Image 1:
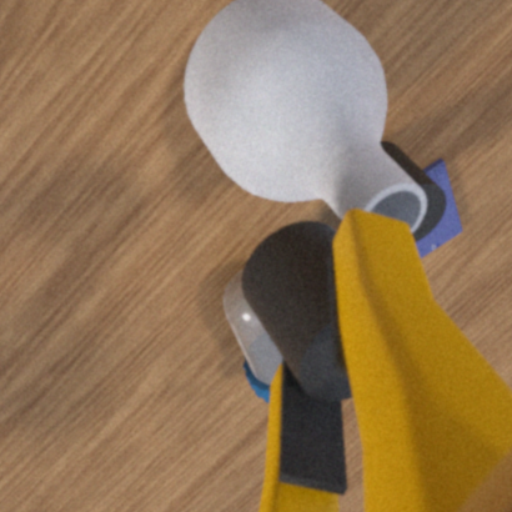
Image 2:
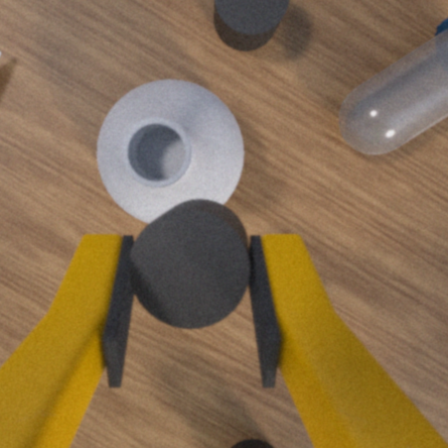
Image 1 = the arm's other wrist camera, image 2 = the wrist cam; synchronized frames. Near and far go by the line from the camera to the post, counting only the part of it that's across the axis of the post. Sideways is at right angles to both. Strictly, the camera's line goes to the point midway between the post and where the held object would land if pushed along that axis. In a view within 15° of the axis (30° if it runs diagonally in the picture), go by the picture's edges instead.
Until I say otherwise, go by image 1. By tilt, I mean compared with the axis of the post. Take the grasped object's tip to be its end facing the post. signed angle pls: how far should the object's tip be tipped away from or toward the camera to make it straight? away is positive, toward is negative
-2.7°
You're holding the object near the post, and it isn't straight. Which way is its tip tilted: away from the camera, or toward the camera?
away
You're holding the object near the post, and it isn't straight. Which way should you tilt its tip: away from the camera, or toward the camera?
toward
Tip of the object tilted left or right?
Left
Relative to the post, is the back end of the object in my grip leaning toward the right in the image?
Yes
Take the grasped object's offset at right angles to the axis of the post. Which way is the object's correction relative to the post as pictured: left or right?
Right
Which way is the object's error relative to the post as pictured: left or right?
Left
